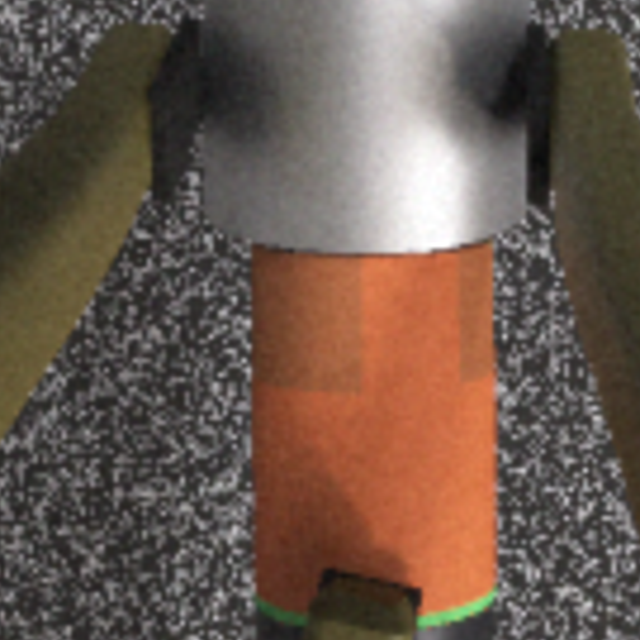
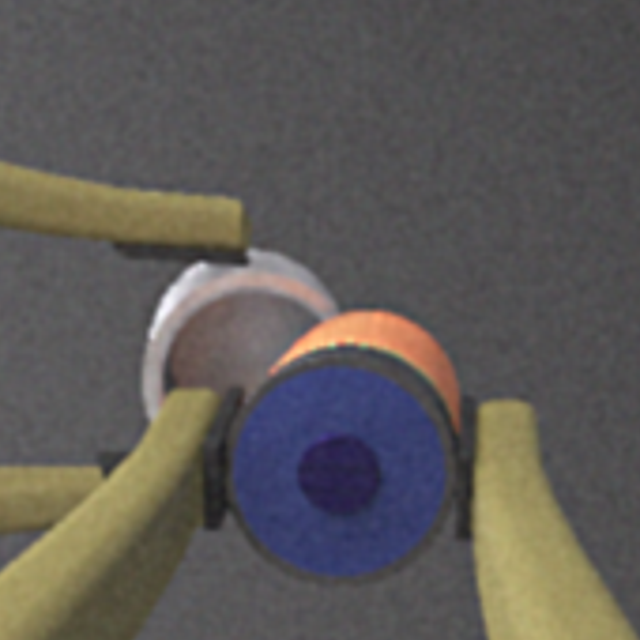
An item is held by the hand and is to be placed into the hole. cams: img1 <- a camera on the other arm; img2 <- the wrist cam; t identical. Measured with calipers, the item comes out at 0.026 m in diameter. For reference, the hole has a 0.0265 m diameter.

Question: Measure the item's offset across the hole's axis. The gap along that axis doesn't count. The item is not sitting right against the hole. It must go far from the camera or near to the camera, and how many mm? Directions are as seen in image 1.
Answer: Near to the camera, by 16.0 mm.
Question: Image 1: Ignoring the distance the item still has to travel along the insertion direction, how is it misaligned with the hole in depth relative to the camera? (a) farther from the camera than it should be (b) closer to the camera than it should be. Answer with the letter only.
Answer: a
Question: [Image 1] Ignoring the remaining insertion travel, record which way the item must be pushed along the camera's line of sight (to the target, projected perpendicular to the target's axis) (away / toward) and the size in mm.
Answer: Toward, 16.0 mm
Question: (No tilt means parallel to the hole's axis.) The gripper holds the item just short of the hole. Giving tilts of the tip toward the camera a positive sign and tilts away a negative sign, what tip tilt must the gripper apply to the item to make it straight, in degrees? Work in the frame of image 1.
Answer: +9°
